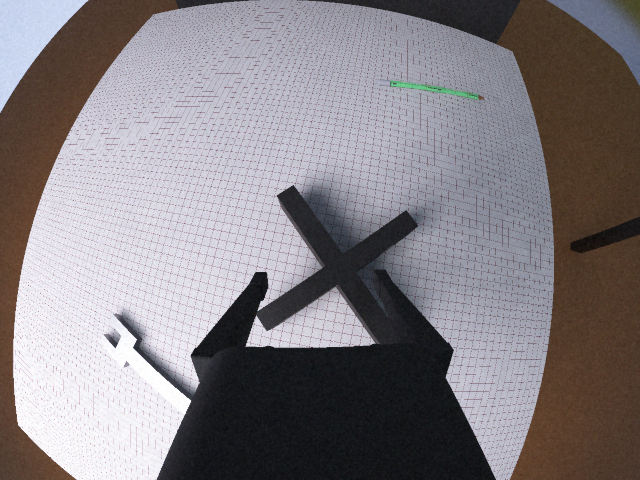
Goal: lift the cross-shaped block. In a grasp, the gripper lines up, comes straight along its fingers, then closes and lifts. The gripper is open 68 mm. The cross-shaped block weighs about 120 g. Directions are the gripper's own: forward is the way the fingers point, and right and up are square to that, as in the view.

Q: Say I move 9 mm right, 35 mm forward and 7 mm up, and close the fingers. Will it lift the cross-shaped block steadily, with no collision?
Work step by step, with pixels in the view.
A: Open fingertips: (287, 252) and (377, 250)
Their height above the table: 26 mm
Way in: a finger hits the cross-shaped block at (379, 254).
Answer: No

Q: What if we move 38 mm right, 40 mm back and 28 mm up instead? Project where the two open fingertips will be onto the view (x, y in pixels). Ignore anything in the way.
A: (328, 260) and (460, 255)

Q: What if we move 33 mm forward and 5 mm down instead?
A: (275, 267) and (364, 266)

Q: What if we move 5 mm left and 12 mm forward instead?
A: (264, 272) and (363, 270)
